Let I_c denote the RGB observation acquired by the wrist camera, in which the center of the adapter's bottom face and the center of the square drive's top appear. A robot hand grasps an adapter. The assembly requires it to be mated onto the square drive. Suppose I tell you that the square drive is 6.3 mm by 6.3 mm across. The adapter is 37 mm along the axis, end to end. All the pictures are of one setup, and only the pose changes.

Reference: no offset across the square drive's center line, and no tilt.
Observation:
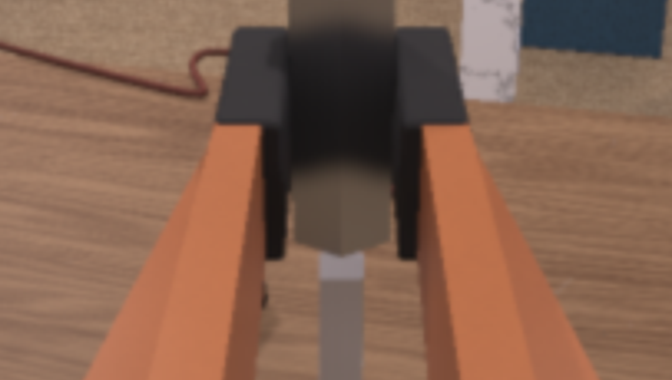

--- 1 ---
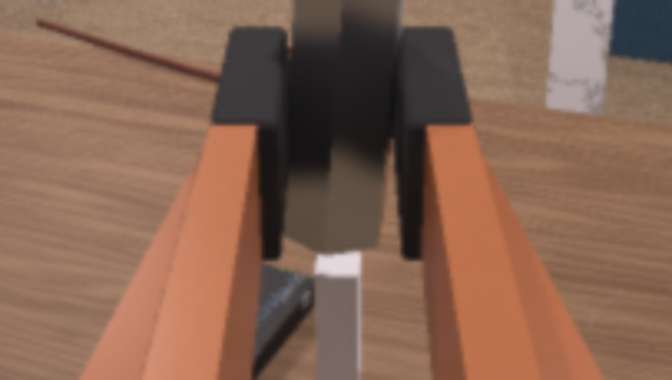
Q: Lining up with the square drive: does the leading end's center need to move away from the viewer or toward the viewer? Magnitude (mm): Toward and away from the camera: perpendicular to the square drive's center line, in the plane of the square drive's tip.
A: 6 mm away
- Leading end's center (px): (333, 229)
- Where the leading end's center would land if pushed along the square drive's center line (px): (333, 288)

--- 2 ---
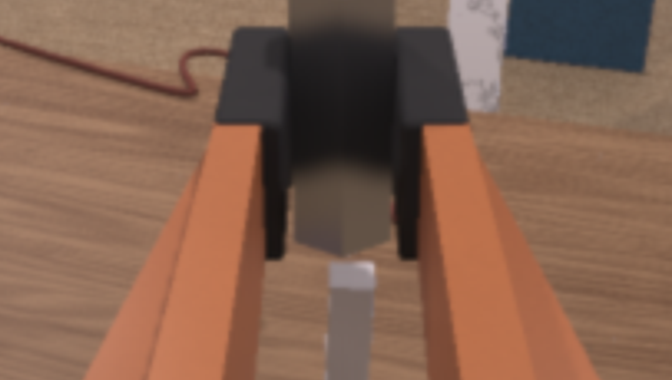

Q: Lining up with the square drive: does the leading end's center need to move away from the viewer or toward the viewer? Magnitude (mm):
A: 1 mm toward
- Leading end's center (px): (341, 228)
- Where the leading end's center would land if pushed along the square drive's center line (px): (339, 272)

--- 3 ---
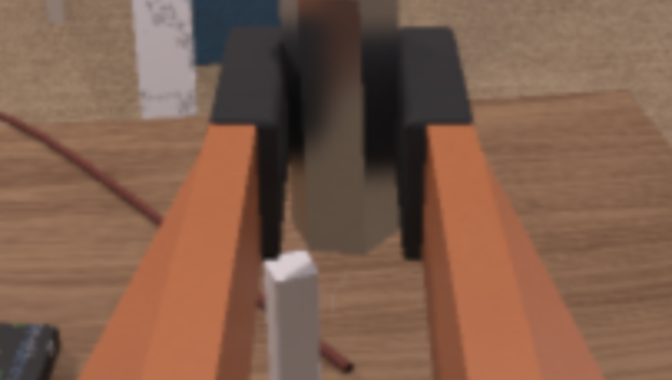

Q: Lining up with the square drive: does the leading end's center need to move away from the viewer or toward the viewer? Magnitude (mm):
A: 1 mm away
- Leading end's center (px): (345, 227)
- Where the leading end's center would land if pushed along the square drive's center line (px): (345, 269)

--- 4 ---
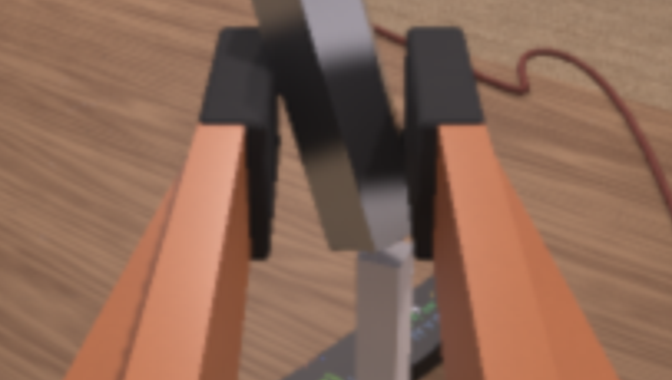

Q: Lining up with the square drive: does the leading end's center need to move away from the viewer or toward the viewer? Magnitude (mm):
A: 0 mm
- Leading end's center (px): (376, 227)
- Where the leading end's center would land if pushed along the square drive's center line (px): (376, 251)

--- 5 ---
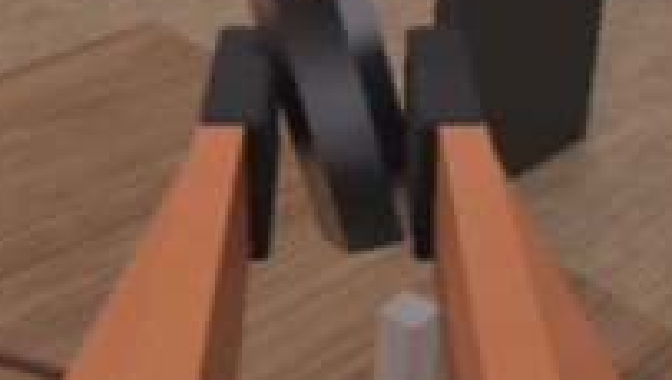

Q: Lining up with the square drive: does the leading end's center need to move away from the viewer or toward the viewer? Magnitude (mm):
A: 3 mm toward
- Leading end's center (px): (376, 227)
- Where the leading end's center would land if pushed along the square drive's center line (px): (373, 294)

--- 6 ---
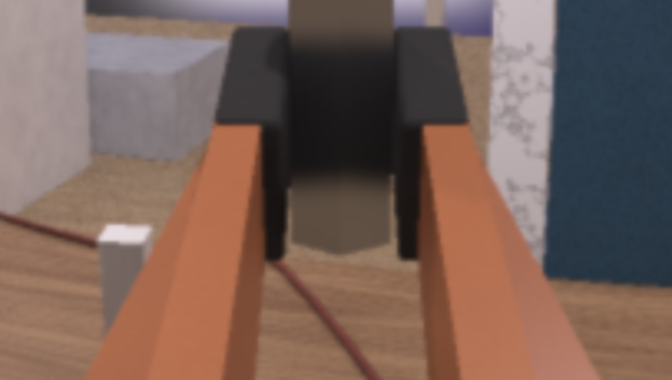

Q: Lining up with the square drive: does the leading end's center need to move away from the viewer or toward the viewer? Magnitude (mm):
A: 3 mm away
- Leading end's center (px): (341, 232)
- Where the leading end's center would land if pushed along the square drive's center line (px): (341, 237)
